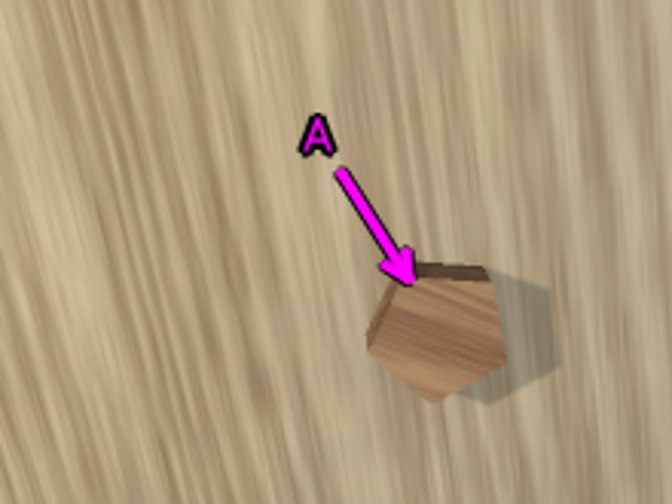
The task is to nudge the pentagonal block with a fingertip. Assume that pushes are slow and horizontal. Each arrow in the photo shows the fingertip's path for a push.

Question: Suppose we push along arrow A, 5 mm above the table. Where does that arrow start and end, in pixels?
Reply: From [341, 172] to [408, 279]

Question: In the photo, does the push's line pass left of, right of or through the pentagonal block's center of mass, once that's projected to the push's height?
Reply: Through it

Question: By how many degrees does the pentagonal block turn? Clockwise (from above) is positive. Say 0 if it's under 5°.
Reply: 0
